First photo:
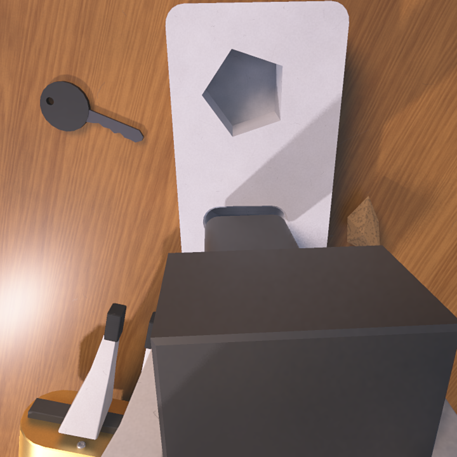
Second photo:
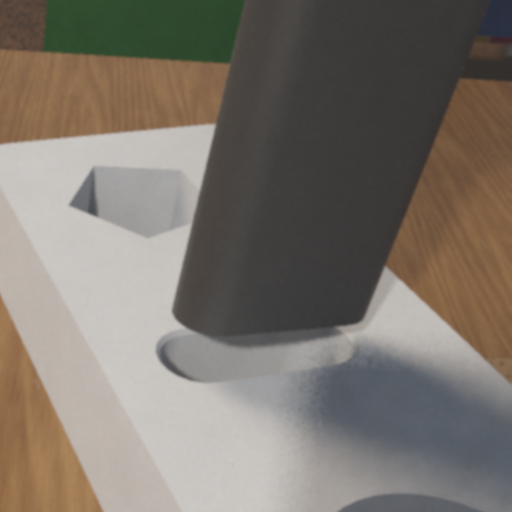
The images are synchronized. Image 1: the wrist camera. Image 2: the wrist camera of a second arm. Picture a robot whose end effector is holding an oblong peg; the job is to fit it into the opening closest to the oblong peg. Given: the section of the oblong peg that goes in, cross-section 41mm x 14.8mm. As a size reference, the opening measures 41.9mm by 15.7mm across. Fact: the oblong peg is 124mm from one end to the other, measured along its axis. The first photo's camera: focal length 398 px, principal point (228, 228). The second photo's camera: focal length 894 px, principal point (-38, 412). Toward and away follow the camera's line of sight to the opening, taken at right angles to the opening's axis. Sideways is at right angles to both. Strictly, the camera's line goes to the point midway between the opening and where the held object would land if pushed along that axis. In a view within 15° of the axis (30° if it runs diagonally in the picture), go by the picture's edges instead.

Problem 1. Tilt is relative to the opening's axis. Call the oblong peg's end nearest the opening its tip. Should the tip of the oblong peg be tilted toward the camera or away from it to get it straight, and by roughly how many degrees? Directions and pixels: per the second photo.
Away from the camera, 5°
